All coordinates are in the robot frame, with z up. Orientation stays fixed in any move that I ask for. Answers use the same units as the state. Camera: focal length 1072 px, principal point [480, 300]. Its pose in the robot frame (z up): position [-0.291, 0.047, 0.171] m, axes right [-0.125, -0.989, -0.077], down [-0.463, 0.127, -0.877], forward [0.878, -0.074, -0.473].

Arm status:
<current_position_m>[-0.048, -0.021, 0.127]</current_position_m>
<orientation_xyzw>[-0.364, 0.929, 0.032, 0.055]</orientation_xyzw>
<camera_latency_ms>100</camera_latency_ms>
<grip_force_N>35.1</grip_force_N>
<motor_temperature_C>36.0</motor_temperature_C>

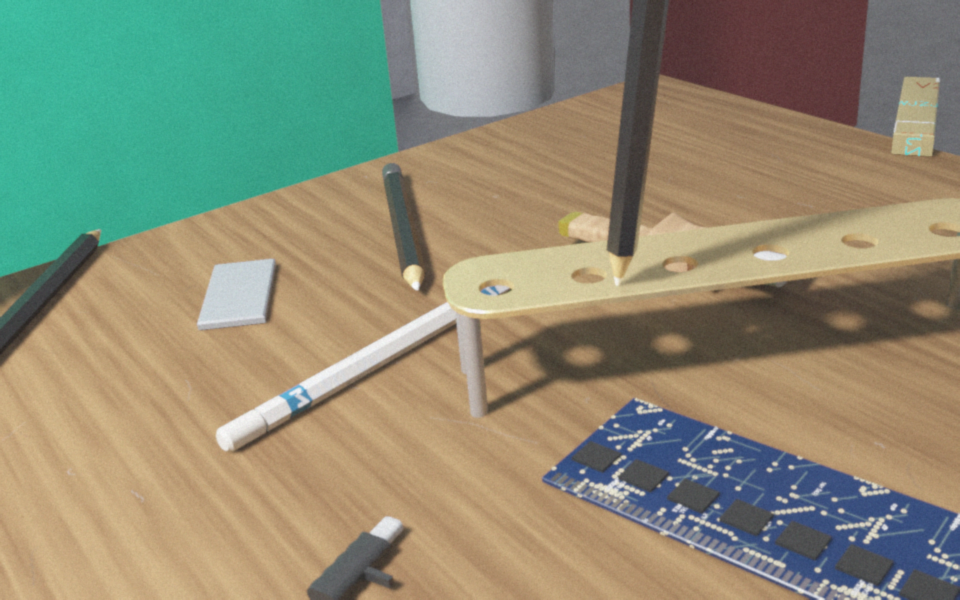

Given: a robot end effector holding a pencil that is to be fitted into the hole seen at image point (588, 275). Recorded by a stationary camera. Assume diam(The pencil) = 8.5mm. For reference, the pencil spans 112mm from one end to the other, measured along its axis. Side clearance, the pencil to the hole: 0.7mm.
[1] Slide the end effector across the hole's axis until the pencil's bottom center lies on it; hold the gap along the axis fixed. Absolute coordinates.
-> [-0.040, -0.015, 0.127]

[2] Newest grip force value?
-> 35.1 N

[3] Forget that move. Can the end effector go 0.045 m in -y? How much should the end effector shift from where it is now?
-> [0.000, -0.045, 0.000]
